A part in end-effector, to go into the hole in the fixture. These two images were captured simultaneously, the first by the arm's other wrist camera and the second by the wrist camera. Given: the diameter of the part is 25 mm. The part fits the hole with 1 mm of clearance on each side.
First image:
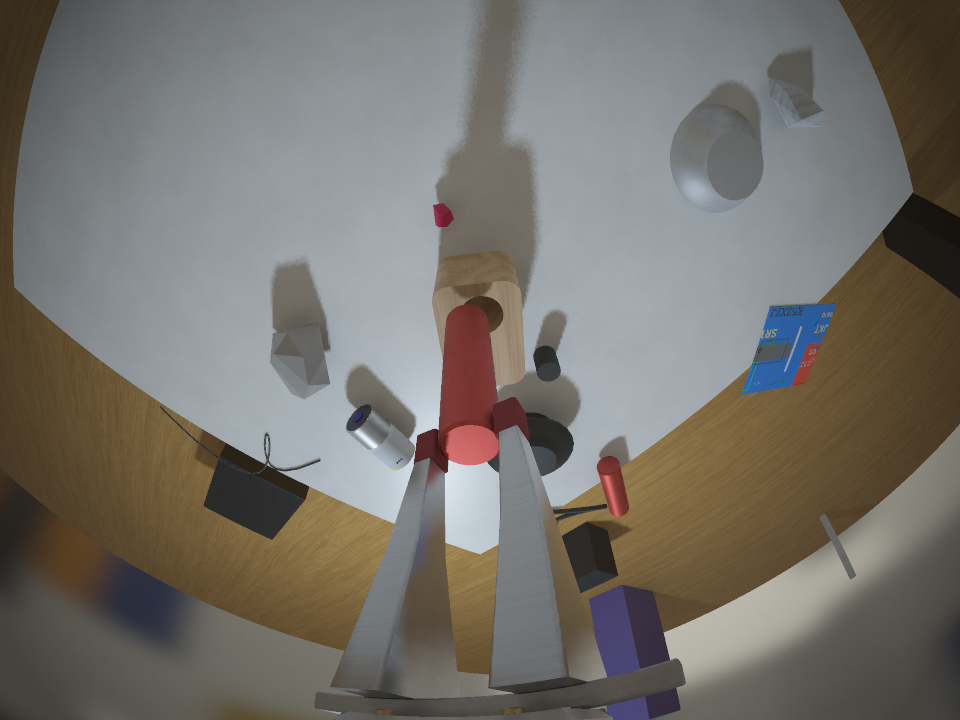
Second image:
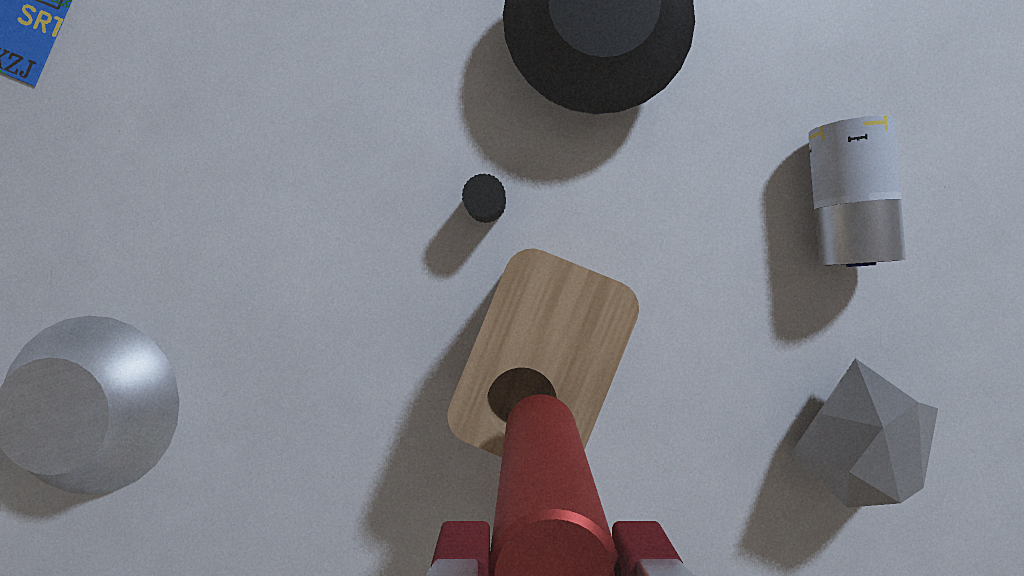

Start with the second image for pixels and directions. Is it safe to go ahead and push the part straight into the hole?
No. Shift the part 6.5 mm left and 6.5 mm toward the top of the picture. Then slide it straight in.
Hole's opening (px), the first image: (481, 315)
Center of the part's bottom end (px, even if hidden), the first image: (467, 322)
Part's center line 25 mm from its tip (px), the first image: (467, 345)
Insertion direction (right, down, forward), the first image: [-0.03, -0.59, 0.81]
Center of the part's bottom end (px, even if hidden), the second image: (540, 428)
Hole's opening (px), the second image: (521, 402)
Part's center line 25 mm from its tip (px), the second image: (542, 451)
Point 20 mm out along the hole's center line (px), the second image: (523, 414)
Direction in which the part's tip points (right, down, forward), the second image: [0.03, -0.01, 1.00]
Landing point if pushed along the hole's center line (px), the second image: (538, 419)
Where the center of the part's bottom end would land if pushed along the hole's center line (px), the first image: (467, 312)
